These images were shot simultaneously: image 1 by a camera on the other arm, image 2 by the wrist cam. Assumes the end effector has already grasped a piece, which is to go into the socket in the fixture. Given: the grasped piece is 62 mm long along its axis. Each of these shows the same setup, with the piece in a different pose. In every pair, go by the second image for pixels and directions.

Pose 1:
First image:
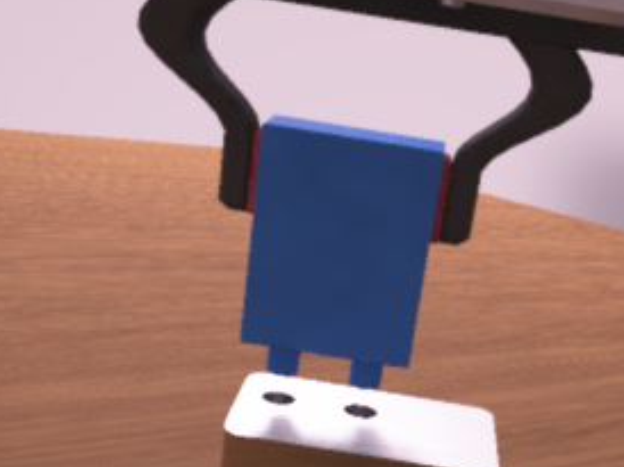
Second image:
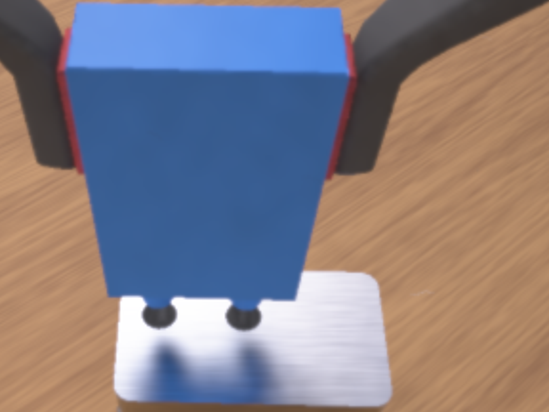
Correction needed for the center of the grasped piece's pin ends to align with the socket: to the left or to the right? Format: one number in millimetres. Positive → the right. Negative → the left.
0

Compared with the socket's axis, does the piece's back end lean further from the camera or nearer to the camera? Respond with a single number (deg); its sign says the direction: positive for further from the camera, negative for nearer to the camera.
0

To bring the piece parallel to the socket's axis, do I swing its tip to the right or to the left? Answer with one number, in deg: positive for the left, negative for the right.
0

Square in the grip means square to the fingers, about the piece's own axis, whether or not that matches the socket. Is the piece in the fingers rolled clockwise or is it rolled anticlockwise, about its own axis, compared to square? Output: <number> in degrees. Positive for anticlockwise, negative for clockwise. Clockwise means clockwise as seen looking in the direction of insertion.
0

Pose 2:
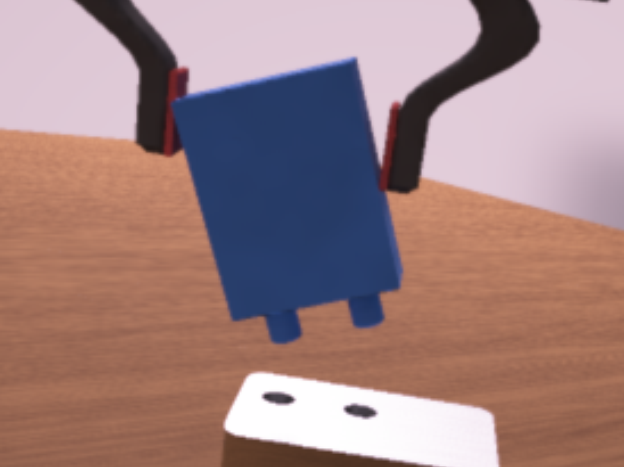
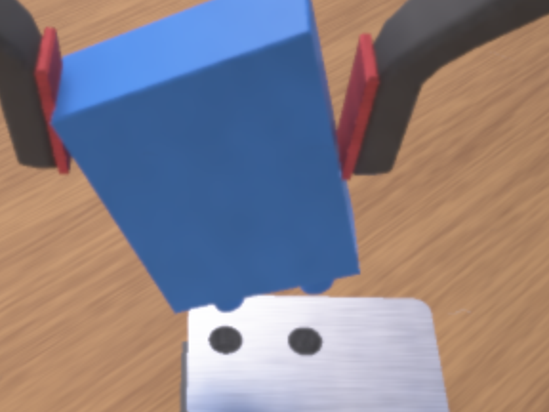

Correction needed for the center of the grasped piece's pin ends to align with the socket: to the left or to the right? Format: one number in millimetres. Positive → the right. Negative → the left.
0

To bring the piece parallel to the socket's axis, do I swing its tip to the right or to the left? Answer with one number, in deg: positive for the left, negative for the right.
+21

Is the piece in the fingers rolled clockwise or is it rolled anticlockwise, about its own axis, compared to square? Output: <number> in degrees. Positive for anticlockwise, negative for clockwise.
0

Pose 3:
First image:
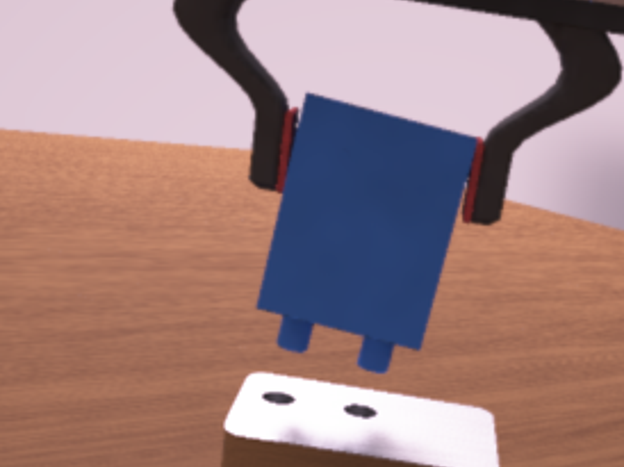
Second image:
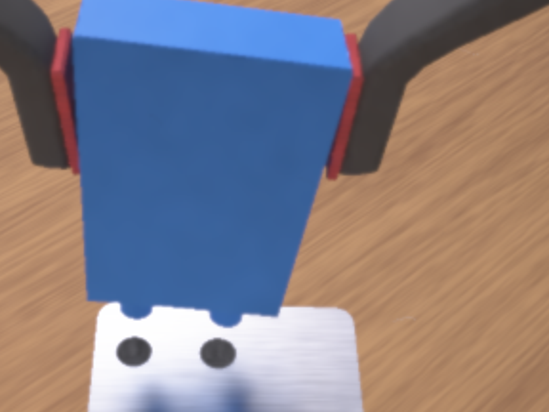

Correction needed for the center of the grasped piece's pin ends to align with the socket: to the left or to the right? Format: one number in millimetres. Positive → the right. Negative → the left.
-2

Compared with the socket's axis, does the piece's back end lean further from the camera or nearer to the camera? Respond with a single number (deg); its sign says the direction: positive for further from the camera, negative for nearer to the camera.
+8

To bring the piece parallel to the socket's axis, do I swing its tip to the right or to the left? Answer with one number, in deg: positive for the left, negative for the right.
-6

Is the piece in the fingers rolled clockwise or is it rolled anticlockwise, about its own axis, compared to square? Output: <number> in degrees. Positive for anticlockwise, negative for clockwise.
0

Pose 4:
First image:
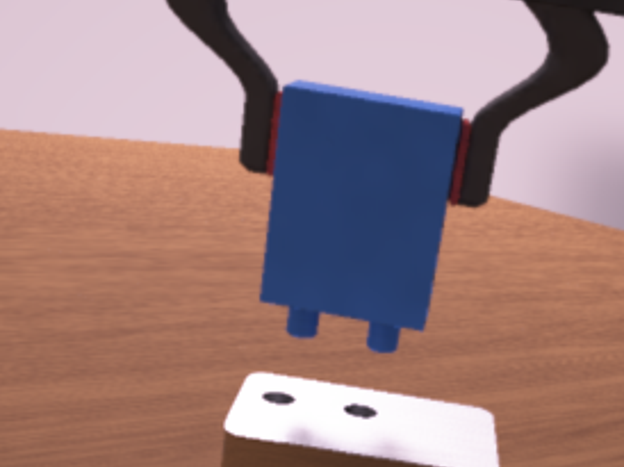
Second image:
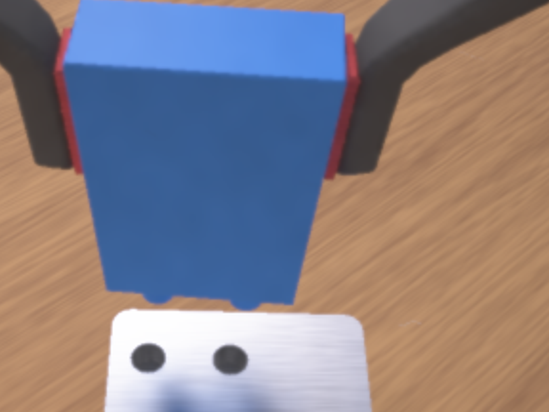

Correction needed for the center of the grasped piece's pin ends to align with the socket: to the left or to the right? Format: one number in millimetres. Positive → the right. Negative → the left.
-3

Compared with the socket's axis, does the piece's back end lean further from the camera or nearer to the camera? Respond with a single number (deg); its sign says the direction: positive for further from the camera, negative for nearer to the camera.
0

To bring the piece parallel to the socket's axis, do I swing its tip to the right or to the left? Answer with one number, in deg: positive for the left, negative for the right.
0

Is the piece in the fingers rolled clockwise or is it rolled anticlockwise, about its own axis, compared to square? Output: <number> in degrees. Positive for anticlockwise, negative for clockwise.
-4

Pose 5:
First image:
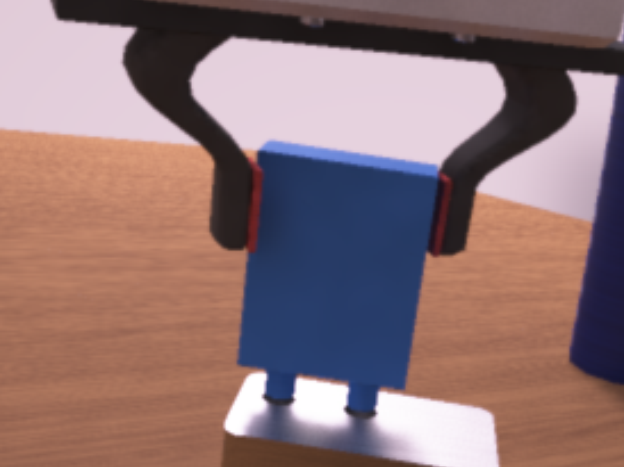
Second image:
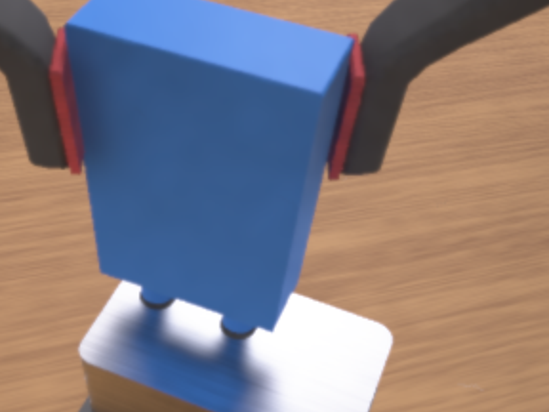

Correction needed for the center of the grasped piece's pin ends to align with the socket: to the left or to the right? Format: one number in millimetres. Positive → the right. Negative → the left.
0

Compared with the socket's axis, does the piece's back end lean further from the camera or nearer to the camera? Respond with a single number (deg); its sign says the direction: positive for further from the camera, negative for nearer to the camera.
0

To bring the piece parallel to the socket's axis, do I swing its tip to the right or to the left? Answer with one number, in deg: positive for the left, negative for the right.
+1

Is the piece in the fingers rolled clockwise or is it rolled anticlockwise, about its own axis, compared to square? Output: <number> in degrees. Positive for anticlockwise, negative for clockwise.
-22
